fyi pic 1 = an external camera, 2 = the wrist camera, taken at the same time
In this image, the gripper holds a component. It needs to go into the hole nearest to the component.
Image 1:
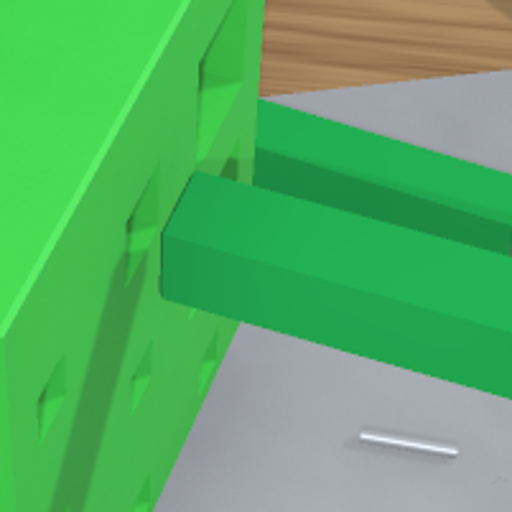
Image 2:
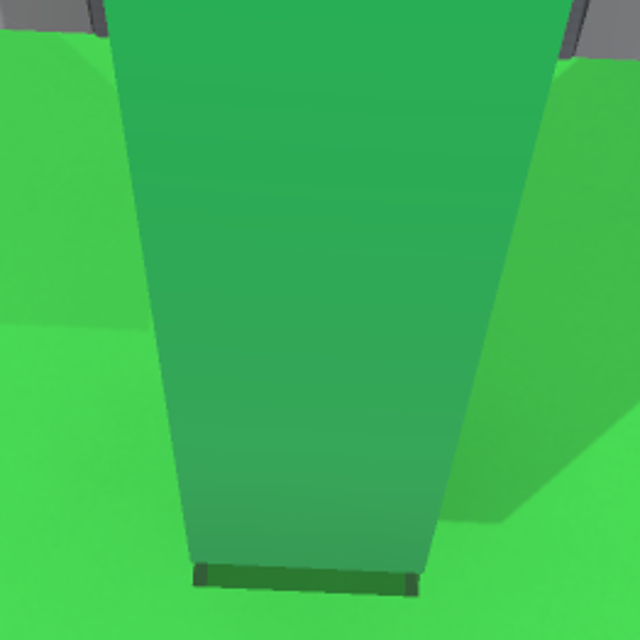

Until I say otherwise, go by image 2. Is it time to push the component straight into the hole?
Yes. It's lined up and straight, so slide it straight in.
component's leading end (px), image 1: (175, 233)
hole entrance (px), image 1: (142, 224)
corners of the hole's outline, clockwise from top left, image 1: (159, 159), (158, 225), (125, 289), (125, 223)
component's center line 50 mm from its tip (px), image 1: (400, 297)
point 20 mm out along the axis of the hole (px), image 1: (231, 249)
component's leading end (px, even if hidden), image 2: (312, 458)
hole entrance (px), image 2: (311, 481)
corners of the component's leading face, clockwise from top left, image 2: (214, 354), (419, 364), (413, 565), (201, 555)
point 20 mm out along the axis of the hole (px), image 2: (314, 413)
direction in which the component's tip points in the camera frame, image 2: [-0.03, 0.38, 0.92]
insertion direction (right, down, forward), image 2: [-0.03, 0.38, 0.92]
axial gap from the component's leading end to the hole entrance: 7 mm
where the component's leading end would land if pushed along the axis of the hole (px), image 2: (311, 481)
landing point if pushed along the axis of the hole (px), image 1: (142, 224)
